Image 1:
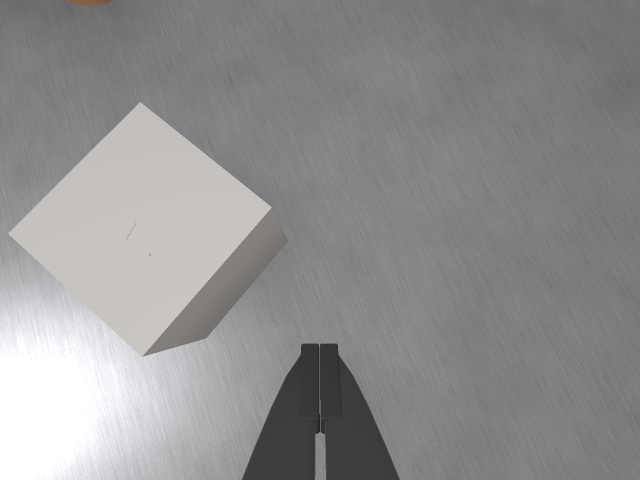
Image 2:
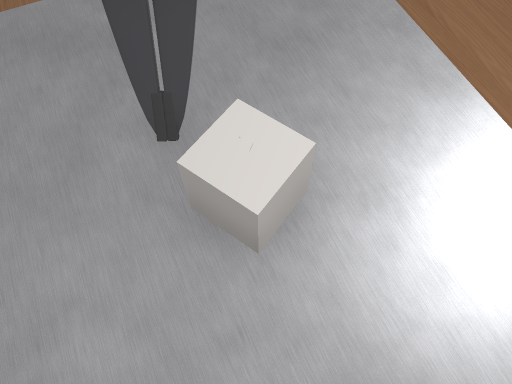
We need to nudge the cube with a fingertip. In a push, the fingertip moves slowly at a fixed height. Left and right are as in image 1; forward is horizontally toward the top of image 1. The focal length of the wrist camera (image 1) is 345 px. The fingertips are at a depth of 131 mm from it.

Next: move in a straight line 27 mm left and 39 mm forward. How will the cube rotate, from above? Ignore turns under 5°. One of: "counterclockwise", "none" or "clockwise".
counterclockwise

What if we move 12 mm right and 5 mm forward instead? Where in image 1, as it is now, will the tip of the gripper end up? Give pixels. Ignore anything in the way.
(351, 336)

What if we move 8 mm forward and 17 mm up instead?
(319, 333)

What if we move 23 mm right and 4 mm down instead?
(379, 348)

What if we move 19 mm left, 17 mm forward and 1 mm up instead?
(269, 303)
